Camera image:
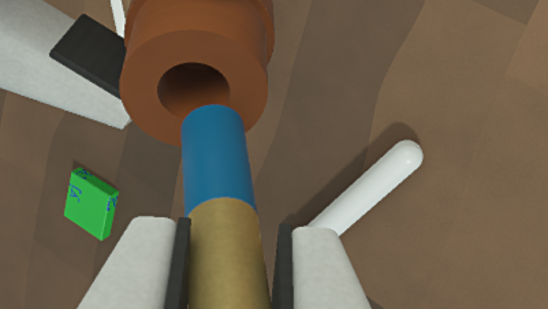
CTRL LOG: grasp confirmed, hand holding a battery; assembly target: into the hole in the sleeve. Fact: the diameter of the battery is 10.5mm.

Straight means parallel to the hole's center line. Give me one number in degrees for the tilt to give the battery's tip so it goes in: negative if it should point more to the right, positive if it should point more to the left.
-6°
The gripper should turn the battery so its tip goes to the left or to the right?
So the tip goes to the right.
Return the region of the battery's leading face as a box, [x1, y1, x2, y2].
[182, 104, 242, 150]
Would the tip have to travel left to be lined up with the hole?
yes
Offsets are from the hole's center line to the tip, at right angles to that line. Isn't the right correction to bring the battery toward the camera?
Yes
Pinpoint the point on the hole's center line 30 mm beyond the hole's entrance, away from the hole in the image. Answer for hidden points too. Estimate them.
(178, 235)
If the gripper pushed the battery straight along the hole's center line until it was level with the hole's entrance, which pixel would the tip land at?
(212, 125)
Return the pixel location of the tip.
(212, 127)
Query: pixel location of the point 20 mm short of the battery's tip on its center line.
(221, 218)
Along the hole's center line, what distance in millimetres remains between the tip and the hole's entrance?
1 mm
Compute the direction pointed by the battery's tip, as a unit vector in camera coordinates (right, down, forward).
[-0.11, -0.54, 0.84]
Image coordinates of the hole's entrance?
(193, 92)
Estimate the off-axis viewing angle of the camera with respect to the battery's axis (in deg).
40
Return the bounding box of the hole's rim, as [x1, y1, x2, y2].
[157, 62, 230, 120]
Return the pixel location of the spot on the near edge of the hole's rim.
(196, 62)
